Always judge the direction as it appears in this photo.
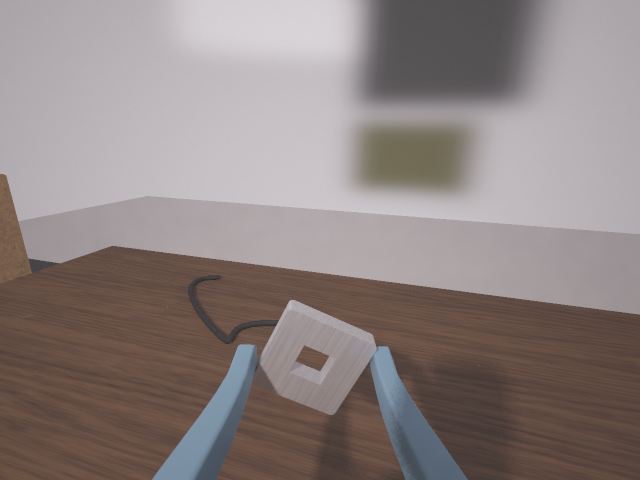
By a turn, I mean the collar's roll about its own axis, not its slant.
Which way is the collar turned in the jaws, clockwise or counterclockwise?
clockwise

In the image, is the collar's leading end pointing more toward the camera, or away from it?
away
